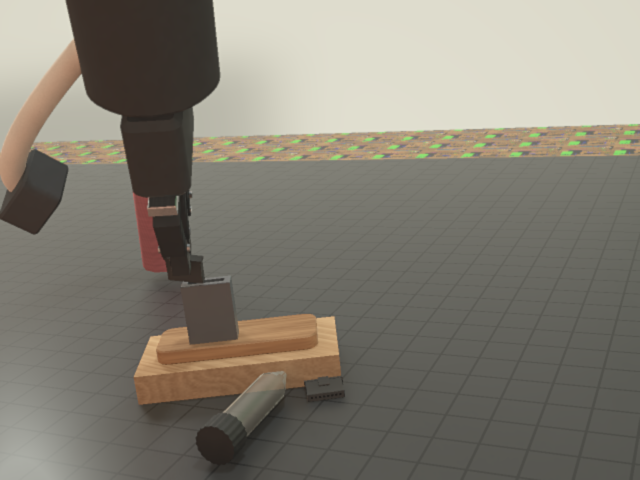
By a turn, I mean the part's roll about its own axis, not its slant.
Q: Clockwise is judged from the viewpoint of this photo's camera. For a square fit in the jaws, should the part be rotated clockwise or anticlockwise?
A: Anticlockwise
